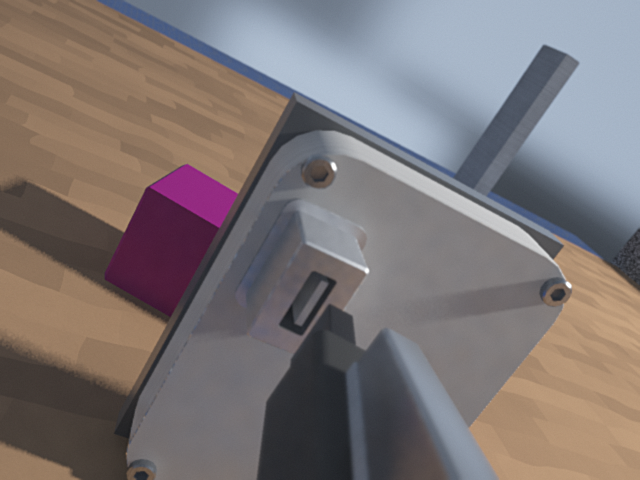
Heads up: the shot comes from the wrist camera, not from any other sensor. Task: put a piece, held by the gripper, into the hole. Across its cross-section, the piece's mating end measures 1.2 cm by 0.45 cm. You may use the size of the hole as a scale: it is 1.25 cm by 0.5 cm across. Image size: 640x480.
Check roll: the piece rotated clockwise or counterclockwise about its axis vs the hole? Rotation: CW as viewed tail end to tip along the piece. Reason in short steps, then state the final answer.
Across its tip, its midline runs from (309, 331) to (333, 344)
Matched to the hole, that would run from (308, 331) to (333, 344)
So it's rolled about 2° clockwise
Answer: clockwise
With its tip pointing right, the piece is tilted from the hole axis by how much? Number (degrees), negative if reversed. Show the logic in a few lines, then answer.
Tip at (321, 337)
20 mm back along its center line: (322, 418)
If it were straight, that would be at (339, 427)
The difference has a component of 15.3 px left
At about 7.79 px/mm, that's 15.3 / 7.79 = 2.0 mm
Its tail end leans asin(2.0 / 20) = 6° that way, so its tip points right
Answer: 6
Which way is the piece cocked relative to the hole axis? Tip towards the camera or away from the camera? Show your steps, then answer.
If it were straight, the piece would be seen about 35° from end-on
It's seen about 30° from end-on
Its tail end leans 35 - 30 = 5° towards the camera, so its tip points away from the camera
Answer: away
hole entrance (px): (307, 304)
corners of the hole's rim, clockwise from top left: (312, 269), (338, 281), (302, 336), (277, 326)
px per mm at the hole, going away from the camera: 4.9
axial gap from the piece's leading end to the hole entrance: 10.4 mm
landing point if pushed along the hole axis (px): (314, 303)
